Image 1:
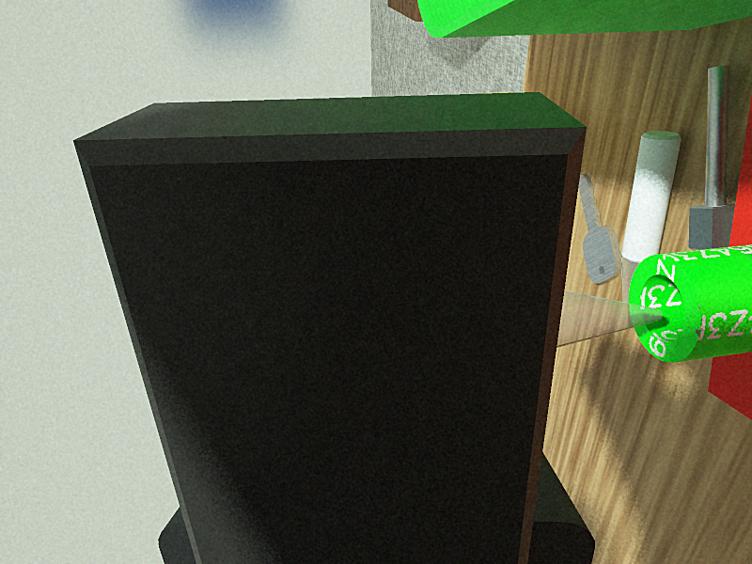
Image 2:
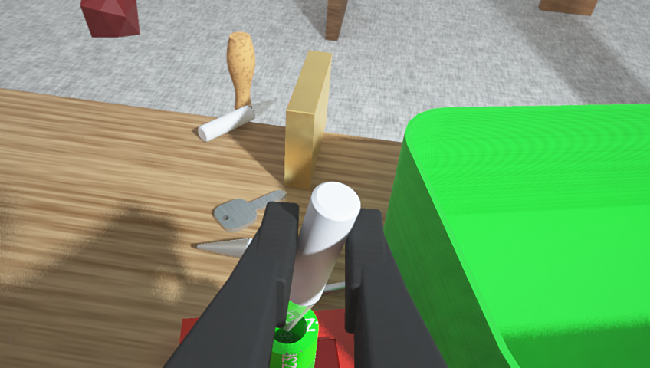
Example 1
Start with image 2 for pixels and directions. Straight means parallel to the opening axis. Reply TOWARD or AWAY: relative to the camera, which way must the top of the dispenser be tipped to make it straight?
AWAY
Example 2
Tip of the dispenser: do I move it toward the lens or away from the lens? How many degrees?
Toward the lens, 7°
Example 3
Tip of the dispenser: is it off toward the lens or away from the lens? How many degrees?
Away from the lens, 7°
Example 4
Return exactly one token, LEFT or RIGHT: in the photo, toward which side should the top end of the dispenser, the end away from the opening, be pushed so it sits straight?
LEFT
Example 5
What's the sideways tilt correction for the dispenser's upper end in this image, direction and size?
Left, 9°
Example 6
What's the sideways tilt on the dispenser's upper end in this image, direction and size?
Right, 9°
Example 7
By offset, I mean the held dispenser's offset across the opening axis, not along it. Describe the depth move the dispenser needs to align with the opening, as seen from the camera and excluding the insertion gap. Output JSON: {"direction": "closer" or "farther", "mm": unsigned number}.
{"direction": "farther", "mm": 2.0}
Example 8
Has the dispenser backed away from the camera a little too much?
No
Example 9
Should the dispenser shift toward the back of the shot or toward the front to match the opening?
Toward the back
